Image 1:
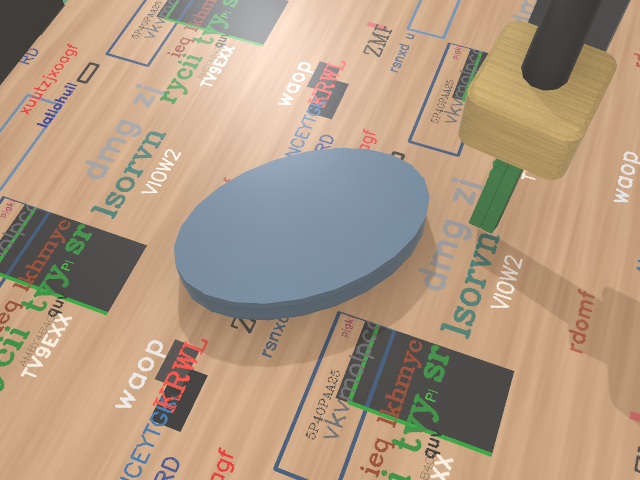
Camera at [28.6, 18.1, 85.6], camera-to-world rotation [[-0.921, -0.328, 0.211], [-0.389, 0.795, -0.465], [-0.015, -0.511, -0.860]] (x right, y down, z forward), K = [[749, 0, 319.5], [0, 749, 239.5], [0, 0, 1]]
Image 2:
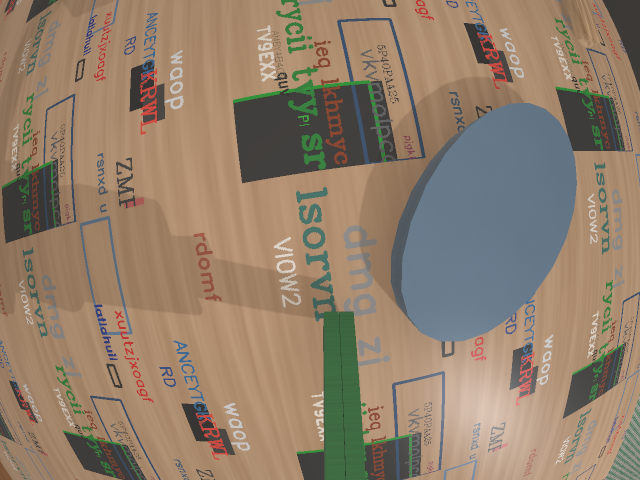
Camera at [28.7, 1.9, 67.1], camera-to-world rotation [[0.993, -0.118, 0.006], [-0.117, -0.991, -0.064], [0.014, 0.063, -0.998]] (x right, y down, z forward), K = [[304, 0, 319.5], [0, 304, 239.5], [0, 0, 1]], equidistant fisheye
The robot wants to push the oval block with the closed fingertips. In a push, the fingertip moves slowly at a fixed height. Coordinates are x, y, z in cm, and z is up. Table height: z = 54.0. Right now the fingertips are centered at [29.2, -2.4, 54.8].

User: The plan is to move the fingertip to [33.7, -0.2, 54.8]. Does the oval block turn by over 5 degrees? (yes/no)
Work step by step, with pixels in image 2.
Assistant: The push goes from [337, 320] to [435, 255].
In image 2, it goes mostly right.
The center of mass is at [496, 215].
The push's line passes through the center of mass.
Pushing right, through the center of mass, slides it with almost no turn.
Answer: no
